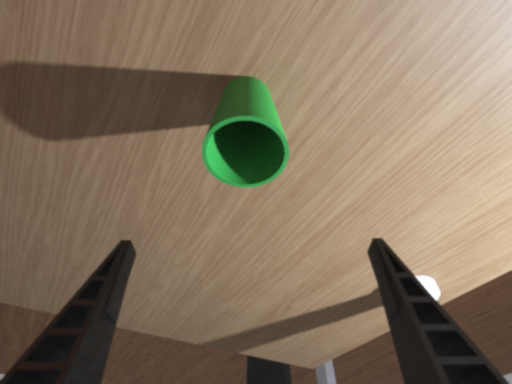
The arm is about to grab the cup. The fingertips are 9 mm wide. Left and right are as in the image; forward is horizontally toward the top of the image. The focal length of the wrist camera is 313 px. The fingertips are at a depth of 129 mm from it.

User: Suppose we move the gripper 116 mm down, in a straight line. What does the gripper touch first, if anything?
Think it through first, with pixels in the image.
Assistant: Path of the gripper's tip: (252, 246) to (251, 109)
Height above the table: 212 mm to 96 mm
Nothing is in the way.
Answer: Nothing

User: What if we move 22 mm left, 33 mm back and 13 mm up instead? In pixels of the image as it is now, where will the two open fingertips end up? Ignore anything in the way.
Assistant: (96, 316) and (311, 314)

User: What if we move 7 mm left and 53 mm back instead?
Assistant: (146, 309) and (331, 307)
